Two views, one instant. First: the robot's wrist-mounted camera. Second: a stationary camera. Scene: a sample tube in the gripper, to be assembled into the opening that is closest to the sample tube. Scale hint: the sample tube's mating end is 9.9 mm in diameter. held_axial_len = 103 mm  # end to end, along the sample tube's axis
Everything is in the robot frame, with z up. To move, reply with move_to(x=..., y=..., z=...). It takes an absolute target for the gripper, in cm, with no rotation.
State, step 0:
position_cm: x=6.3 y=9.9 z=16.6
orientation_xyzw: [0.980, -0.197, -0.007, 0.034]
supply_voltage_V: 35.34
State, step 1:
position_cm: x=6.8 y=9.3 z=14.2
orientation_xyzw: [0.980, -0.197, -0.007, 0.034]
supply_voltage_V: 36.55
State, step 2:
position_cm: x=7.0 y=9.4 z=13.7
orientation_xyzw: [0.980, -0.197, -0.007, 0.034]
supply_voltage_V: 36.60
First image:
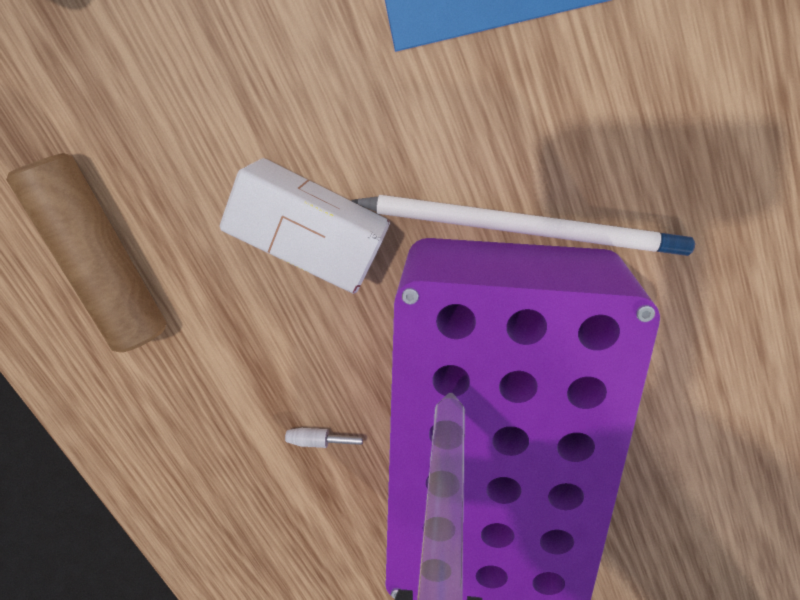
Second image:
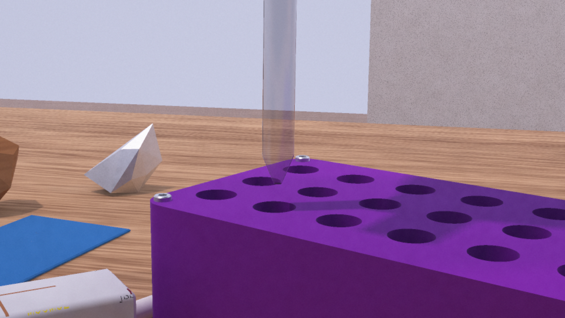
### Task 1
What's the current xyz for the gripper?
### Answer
x=7.0 y=9.4 z=13.7

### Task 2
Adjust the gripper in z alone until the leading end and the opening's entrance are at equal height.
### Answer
move_to(x=7.0, y=9.4, z=12.9)

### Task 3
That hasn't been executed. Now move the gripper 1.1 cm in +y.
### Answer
move_to(x=7.0, y=10.5, z=13.7)

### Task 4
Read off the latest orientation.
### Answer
[0.980, -0.197, -0.007, 0.034]
